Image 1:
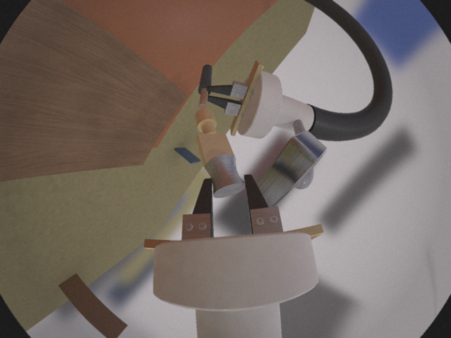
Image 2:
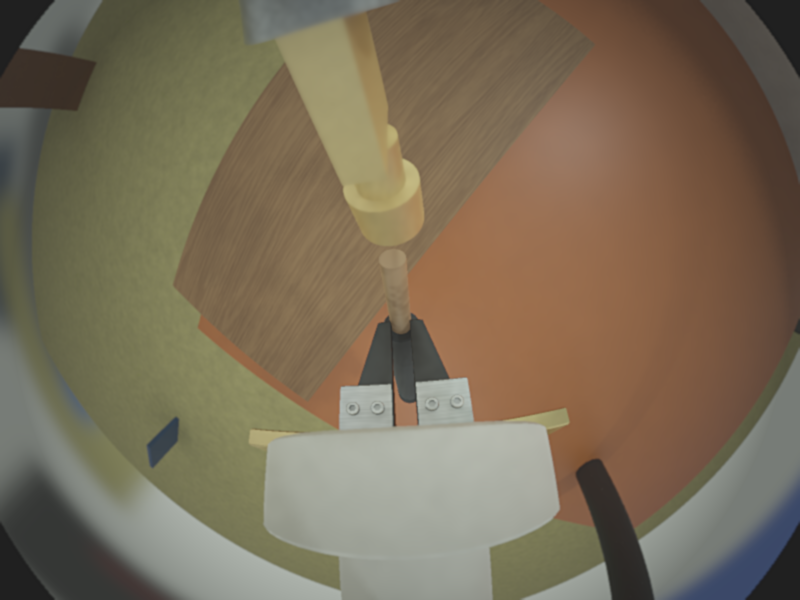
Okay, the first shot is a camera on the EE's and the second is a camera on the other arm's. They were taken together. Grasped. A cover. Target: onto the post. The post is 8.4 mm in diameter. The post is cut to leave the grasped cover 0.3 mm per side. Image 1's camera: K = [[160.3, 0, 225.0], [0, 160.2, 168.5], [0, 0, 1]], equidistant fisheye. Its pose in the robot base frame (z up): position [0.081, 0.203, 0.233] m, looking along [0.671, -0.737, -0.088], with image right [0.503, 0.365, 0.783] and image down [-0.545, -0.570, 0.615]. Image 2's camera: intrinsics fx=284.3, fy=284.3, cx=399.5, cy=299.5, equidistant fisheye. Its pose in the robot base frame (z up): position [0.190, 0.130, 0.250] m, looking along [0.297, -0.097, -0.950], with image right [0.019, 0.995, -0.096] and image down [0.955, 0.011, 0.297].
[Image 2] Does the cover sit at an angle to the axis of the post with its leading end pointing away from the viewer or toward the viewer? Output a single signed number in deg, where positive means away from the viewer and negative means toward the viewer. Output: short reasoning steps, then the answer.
If it were straight, the cover would be seen about 53° from end-on
It's seen about 37° from end-on
Its back end leans 53 - 37 = 16° toward the viewer, so its leading end points away from the viewer
Answer: 16

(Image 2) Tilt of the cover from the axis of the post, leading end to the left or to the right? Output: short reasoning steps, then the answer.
Leading end at (391, 218)
50 mm back along its center line: (332, 26)
If it were straight, that would be at (367, 14)
The difference has a component of 32.6 px to the left
At about 6.32 px/mm, that's 32.6 / 6.32 = 5.2 mm
Its back end leans asin(5.2 / 50) = 6° that way, so its leading end points to the right
Answer: Right
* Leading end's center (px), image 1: (203, 115)
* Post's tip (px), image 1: (202, 107)
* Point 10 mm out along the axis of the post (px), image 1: (202, 112)
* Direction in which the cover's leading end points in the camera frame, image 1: [-0.31, -0.85, 0.43]
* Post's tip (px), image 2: (392, 258)
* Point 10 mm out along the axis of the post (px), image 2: (389, 233)
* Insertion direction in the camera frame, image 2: [0.07, 0.60, 0.80]
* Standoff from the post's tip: 16.0 mm
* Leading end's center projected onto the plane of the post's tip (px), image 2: (396, 261)
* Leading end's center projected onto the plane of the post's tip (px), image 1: (204, 106)
